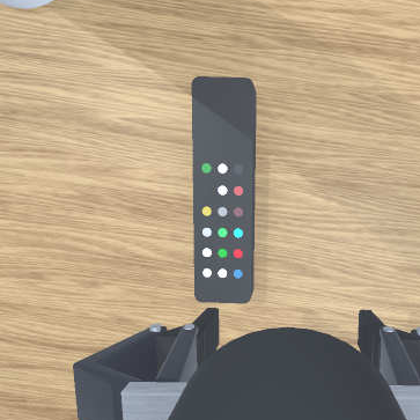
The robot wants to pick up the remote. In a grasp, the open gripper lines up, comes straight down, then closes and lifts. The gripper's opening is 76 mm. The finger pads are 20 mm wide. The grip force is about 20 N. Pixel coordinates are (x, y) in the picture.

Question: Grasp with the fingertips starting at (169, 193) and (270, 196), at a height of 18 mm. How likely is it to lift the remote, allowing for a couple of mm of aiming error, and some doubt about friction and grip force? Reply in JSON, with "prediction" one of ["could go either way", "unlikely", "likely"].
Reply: {"prediction": "could go either way"}
